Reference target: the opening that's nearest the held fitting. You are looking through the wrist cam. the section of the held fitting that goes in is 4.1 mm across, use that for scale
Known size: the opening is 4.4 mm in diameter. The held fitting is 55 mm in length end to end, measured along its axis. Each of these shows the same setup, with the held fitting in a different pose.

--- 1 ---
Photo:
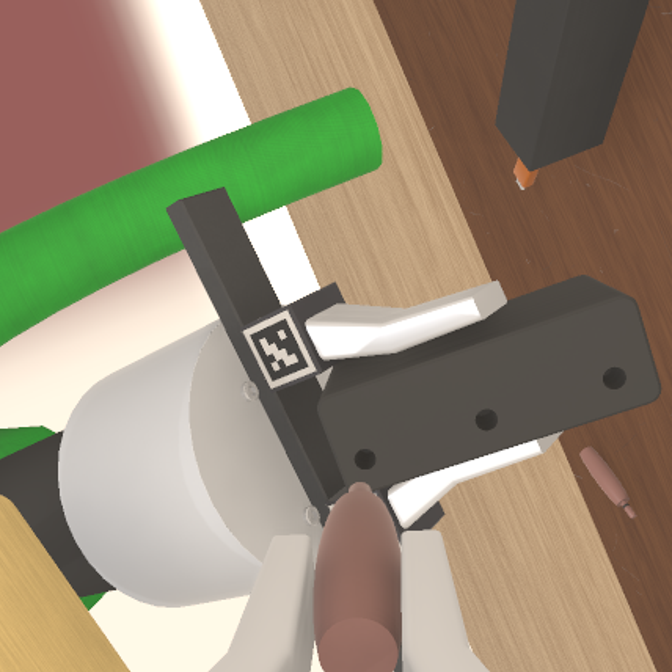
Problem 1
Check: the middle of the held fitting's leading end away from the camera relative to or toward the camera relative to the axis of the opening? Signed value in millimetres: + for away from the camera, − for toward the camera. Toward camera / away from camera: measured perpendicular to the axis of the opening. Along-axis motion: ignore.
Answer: -2
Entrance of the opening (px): [365, 459]
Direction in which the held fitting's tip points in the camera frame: [0.05, -0.26, 0.97]

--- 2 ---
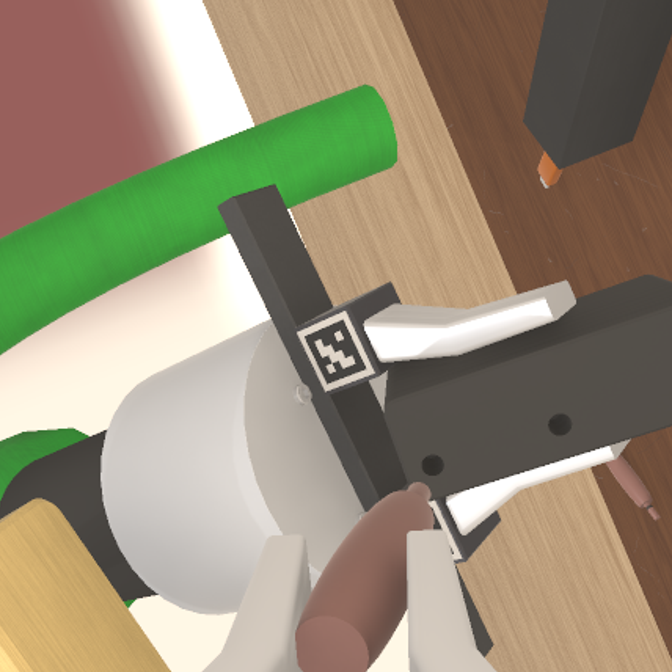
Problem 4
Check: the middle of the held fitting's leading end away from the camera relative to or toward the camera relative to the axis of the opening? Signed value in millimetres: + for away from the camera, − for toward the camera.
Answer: -2
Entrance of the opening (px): [432, 465]
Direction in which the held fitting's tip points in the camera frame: [0.29, -0.26, 0.92]

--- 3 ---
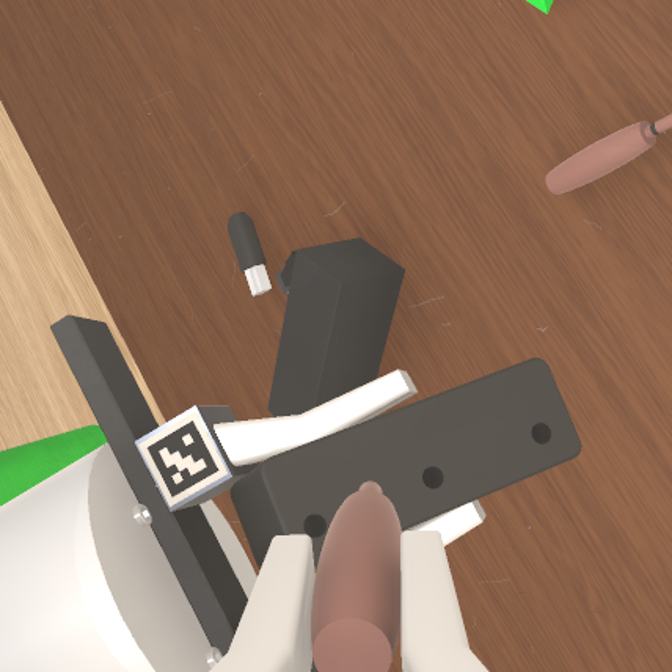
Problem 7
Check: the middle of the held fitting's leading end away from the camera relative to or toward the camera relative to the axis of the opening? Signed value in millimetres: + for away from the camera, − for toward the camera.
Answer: 8
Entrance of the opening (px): [315, 525]
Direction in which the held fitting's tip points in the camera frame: [0.10, -0.26, 0.96]

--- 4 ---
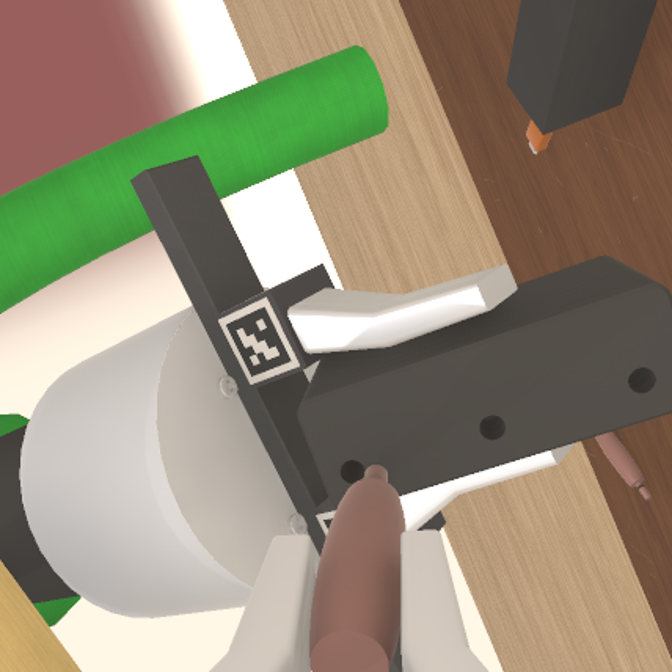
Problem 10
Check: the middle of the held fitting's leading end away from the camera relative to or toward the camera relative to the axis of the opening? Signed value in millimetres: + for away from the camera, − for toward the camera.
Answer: -1
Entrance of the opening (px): [352, 472]
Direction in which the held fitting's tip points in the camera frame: [0.12, -0.34, 0.93]

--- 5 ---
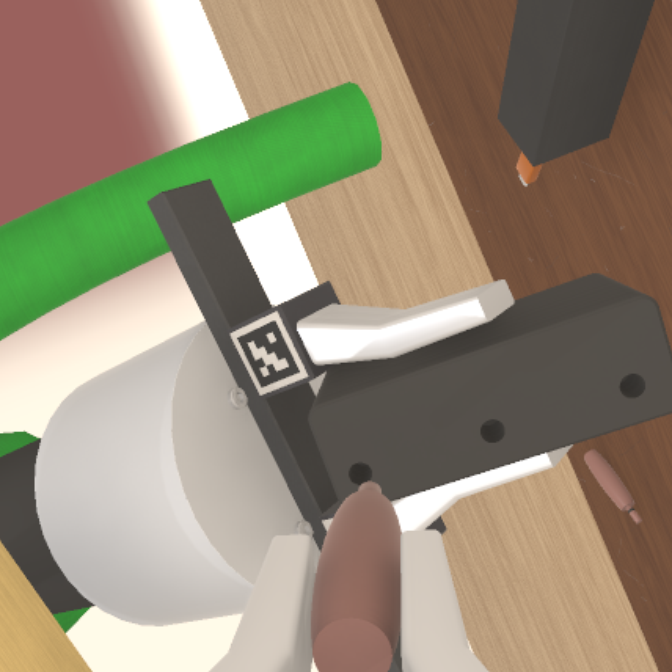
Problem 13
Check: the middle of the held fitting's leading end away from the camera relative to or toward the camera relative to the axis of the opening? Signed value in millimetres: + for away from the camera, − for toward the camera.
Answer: 0
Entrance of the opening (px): [360, 473]
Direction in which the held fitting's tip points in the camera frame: [0.09, -0.26, 0.96]

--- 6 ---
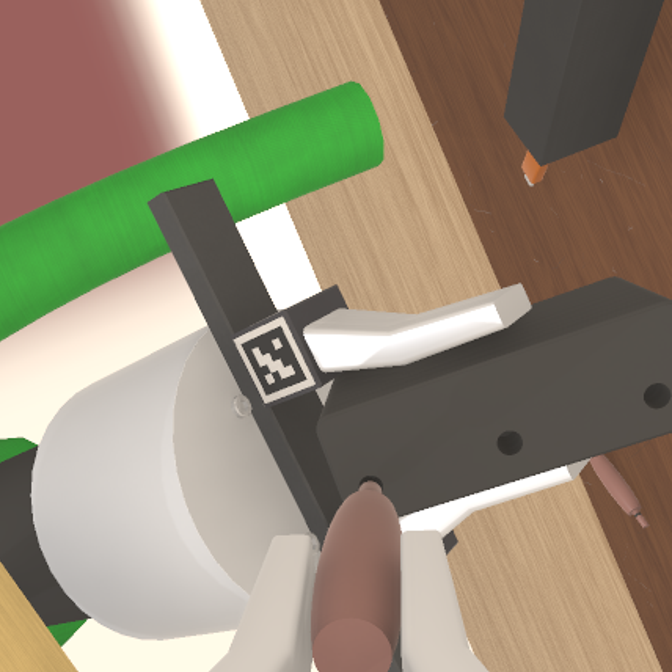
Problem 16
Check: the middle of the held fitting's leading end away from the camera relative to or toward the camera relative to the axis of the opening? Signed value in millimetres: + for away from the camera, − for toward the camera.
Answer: 0
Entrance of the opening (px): [370, 487]
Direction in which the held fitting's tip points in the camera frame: [0.10, -0.26, 0.96]

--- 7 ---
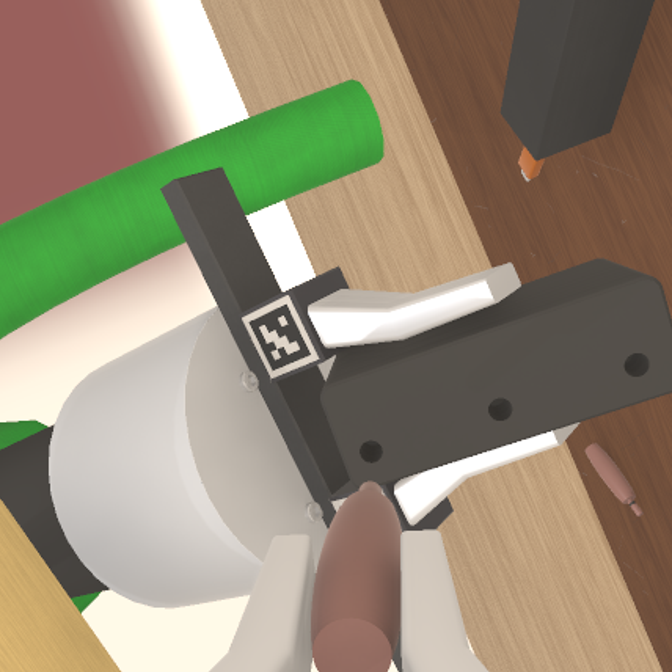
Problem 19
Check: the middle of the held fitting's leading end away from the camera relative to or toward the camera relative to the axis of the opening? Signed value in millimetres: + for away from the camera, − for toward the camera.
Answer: 3
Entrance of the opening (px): [371, 451]
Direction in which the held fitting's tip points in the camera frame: [0.10, -0.26, 0.96]

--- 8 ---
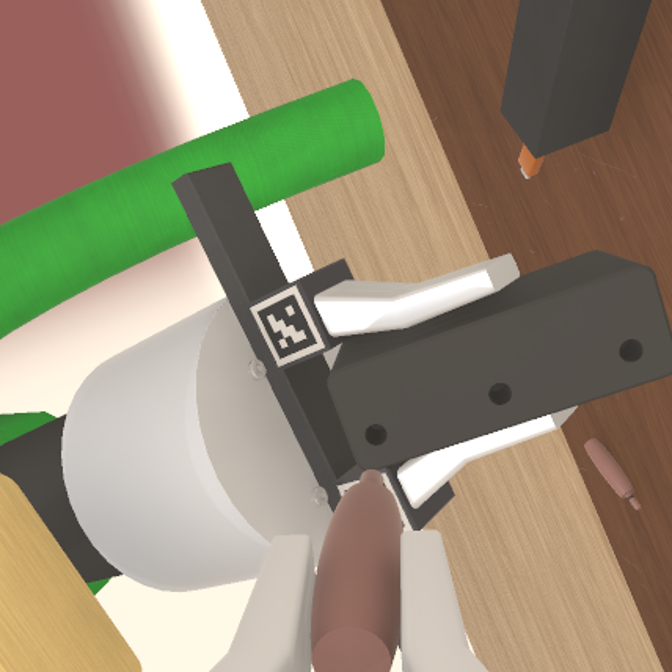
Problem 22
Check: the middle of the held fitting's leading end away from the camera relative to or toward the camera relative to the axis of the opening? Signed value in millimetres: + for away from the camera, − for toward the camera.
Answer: 2
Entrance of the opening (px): [376, 434]
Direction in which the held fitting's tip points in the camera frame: [0.10, -0.32, 0.94]
